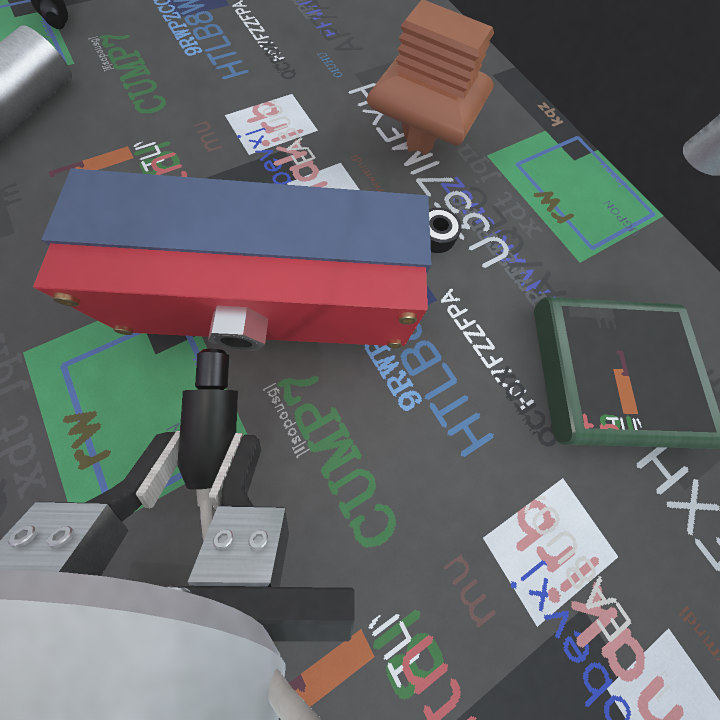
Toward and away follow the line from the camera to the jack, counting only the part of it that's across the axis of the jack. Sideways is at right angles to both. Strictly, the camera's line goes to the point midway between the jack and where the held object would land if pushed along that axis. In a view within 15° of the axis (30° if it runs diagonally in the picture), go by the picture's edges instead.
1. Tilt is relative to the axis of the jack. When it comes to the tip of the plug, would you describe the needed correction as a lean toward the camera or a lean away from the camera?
Away
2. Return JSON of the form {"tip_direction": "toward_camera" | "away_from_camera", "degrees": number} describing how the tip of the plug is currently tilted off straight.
{"tip_direction": "toward_camera", "degrees": 6}
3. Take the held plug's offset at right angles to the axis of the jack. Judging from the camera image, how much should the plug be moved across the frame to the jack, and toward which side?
6.7 mm toward the right
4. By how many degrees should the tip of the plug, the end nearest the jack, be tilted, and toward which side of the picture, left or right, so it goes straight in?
6° to the right
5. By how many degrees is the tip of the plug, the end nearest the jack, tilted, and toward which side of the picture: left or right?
6° to the left
